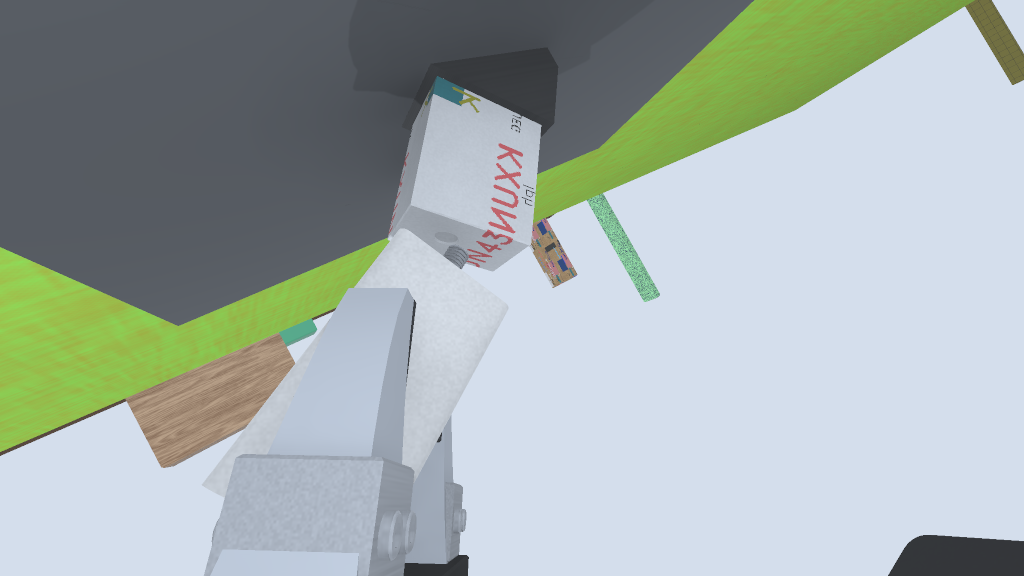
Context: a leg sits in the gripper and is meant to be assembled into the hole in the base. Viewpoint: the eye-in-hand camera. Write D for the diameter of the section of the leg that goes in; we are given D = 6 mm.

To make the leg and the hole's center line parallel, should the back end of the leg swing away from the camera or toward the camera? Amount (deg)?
9° away
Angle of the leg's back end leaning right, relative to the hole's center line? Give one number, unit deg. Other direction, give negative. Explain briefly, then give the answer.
Tip at x=459, y=252
10 mm back along its center line: x=440, y=280
If it were straight, that would be at x=453, y=287
The difference has a component of 14.4 px left
At about 4.04 px/mm, that's 14.4 / 4.04 = 3.6 mm
Its back end leans asin(3.6 / 10) = 21° that way, so its tip points right
Answer: -21
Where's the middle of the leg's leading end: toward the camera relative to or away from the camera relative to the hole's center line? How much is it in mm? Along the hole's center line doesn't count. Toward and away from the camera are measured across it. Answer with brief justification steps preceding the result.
Tip at x=459, y=252, hole at x=446, y=238
Gap along the axis ≈ 6.6 mm
Pushed straight in, it lands at x=462, y=229
Its miss has a component of 11.3 px toward the camera
Scale that way ≈ 1.71 px/mm
Offset = 11.3 / 1.71 = 6.6 mm
Answer: 6.6 mm toward
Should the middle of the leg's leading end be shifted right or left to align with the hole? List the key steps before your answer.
Tip at x=459, y=252, hole at x=446, y=238
Gap along the axis ≈ 6.6 mm
Pushed straight in, it lands at x=462, y=229
Its miss has a component of 15.0 px right
Scale that way ≈ 3.72 px/mm
Offset = 15.0 / 3.72 = 4.0 mm
Answer: left
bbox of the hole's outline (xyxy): [434, 232, 457, 243]
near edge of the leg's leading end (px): x=460, y=246
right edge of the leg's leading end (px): x=469, y=257
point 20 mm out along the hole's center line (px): x=434, y=306
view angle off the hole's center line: 63°
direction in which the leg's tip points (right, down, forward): [0.41, -0.75, 0.52]
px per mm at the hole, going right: 3.6
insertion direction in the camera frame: [0.10, -0.92, 0.37]
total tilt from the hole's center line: 22°
